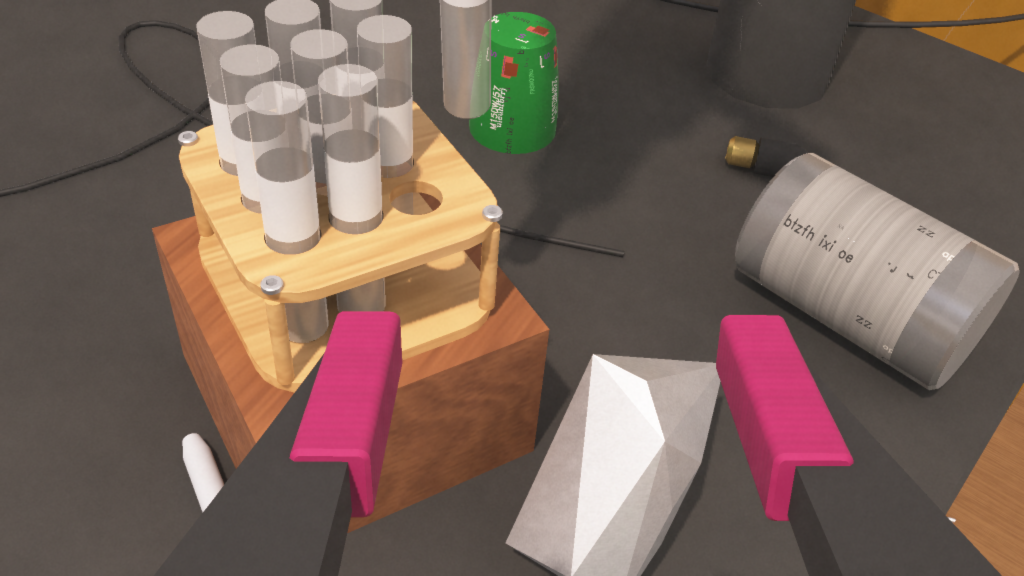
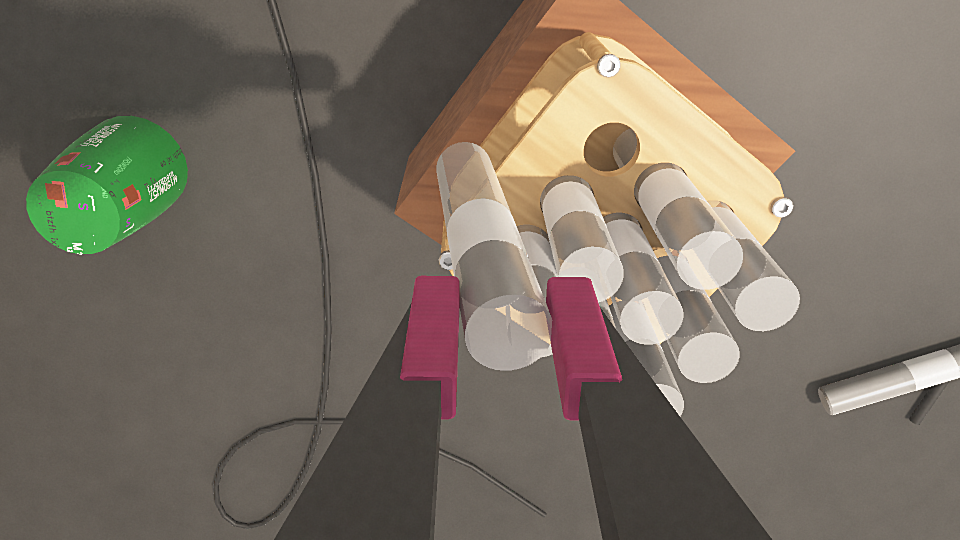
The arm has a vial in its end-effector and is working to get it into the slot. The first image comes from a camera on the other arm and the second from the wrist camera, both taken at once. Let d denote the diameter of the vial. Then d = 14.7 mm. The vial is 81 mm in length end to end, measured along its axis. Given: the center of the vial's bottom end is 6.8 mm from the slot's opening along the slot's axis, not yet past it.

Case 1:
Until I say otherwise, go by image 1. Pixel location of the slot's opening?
(416,197)

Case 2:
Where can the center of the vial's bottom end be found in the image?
(467,105)

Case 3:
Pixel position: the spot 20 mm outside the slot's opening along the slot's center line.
(415,141)

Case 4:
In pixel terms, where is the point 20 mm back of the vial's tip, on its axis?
(466,52)

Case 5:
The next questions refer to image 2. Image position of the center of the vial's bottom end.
(463,167)

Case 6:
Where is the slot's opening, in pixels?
(611,150)

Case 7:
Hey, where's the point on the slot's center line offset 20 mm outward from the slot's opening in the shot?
(626,175)

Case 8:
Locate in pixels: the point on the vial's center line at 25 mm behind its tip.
(473,203)

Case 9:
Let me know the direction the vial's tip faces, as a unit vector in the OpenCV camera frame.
[-0.10, -0.45, 0.89]

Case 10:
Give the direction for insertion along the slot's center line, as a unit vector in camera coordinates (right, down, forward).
[0.00, -0.45, 0.89]

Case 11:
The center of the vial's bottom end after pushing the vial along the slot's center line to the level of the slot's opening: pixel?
(463,159)

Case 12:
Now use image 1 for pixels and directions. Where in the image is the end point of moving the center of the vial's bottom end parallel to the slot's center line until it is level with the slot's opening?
(466,123)

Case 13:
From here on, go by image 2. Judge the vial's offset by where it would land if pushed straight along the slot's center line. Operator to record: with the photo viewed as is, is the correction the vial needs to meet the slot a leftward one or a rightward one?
Rightward

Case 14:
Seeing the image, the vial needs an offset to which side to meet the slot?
The right

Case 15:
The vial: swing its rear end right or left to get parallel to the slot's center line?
left

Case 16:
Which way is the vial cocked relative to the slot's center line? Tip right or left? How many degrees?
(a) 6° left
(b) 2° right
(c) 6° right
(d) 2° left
a

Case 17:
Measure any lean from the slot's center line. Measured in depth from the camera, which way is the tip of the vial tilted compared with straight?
Toward the camera

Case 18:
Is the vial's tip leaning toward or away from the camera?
It's leaning toward the camera.

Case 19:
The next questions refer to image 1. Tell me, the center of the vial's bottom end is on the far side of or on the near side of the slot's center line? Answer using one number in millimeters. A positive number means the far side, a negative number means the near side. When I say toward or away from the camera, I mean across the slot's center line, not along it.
37.7

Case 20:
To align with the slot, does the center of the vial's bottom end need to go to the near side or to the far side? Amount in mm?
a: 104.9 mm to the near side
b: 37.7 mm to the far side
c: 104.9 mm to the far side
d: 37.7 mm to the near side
d
